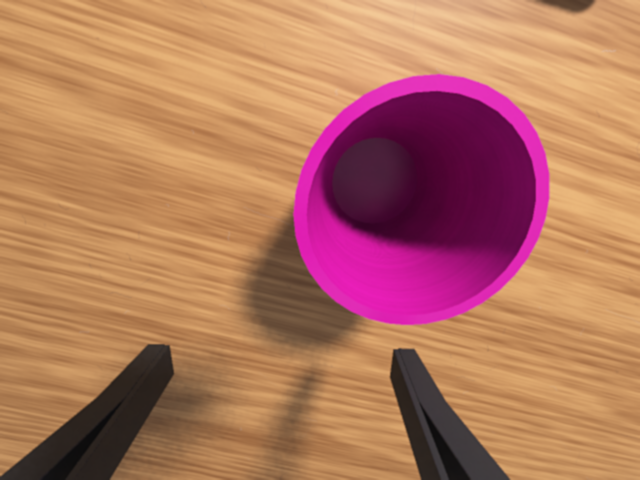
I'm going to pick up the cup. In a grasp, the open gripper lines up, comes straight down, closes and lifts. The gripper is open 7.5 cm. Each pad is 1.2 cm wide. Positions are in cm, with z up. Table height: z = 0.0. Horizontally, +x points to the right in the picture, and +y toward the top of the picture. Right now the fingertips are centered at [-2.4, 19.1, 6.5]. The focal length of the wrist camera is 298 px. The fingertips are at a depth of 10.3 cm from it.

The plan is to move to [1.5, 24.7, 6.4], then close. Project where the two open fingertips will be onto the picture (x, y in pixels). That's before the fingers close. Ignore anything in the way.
[279, 196] and [538, 202]

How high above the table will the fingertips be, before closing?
6.4 cm

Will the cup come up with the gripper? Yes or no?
Yes

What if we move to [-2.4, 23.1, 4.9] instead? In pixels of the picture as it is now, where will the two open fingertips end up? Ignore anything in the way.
[175, 232] and [388, 237]

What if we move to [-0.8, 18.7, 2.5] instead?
[247, 307] and [404, 310]

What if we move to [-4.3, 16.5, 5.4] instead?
[147, 392] and [333, 395]
